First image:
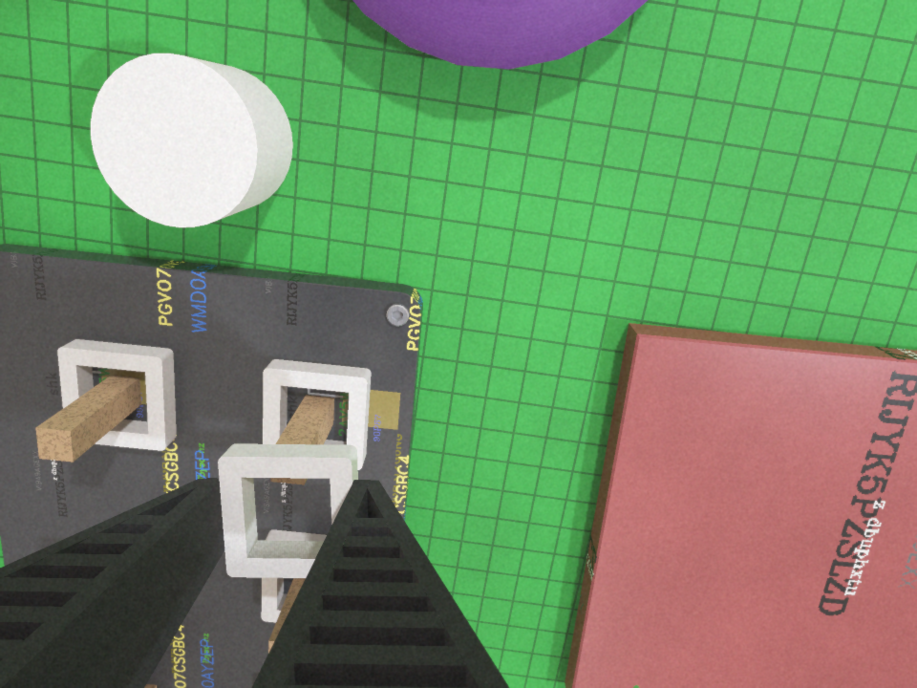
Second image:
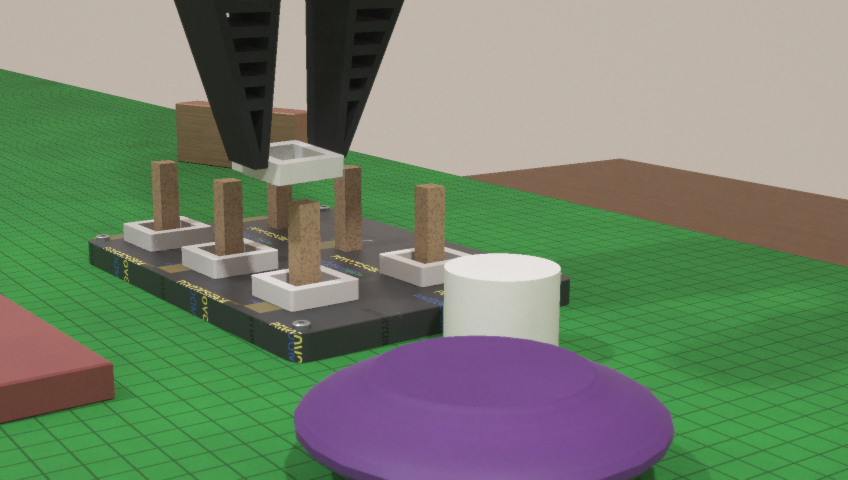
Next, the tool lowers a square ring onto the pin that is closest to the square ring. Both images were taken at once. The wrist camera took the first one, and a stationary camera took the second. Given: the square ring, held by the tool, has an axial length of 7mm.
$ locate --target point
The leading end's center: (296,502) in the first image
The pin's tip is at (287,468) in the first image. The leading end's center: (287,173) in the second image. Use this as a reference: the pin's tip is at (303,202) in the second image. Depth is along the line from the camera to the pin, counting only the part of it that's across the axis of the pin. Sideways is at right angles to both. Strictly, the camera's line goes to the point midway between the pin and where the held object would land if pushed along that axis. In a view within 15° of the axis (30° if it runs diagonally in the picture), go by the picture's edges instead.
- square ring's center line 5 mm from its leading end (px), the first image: (290,514)
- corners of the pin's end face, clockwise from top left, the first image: (270,451), (305,454), (304,484), (270,481)
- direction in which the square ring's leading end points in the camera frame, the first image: [0.02, -0.22, 0.97]
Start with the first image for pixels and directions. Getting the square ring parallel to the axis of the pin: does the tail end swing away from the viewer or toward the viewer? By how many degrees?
away, 5.0 degrees
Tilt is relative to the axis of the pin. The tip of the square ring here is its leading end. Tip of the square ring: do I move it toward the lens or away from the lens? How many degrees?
Toward the lens, 5.0°
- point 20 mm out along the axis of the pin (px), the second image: (302,138)
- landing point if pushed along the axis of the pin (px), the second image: (287,202)
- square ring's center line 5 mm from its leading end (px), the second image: (287,157)
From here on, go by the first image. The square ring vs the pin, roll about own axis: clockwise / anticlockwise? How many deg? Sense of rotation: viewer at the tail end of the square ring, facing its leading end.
anticlockwise, 5.5 degrees
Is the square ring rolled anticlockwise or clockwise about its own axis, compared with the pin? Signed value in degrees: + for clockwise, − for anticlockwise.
-5.5
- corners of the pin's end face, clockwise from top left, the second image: (287,201), (307,199), (319,202), (299,205)
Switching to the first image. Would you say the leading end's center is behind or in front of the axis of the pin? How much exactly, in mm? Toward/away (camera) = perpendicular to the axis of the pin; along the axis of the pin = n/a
behind, 1 mm
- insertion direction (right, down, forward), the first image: [0.02, -0.31, 0.95]
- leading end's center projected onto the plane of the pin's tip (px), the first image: (307,479)
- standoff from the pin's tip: 9 mm
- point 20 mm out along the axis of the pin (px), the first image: (259,520)
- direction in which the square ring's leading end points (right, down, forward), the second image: [-0.06, 0.96, 0.29]
